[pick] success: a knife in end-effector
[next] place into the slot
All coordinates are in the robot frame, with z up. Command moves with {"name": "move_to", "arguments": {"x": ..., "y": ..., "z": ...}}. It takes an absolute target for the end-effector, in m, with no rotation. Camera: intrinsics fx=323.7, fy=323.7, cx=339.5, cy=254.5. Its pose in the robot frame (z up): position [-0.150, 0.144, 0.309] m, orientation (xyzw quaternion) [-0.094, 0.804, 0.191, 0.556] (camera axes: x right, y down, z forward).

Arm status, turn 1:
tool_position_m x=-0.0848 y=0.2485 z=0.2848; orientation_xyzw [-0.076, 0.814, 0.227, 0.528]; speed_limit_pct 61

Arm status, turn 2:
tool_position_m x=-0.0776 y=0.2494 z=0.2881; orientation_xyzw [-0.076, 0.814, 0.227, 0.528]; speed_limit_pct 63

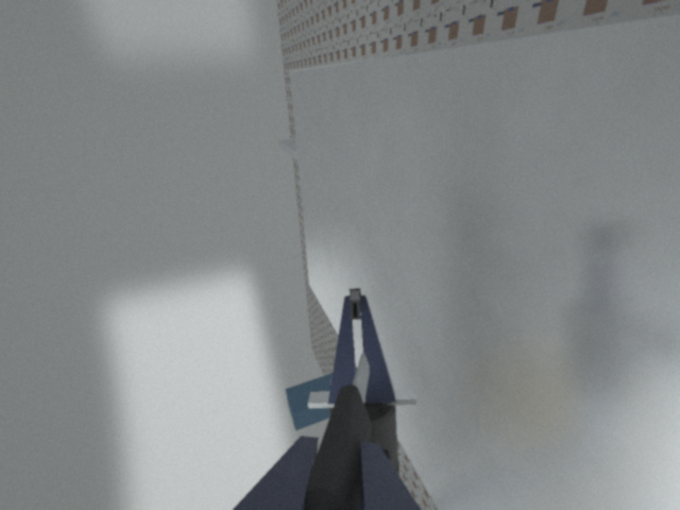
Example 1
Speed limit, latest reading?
63%

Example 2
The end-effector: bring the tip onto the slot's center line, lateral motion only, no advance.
{"name": "move_to", "arguments": {"x": -0.0719, "y": 0.2386, "z": 0.2924}}

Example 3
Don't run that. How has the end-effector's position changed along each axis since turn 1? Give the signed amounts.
x=0.0072 y=0.0009 z=0.0033
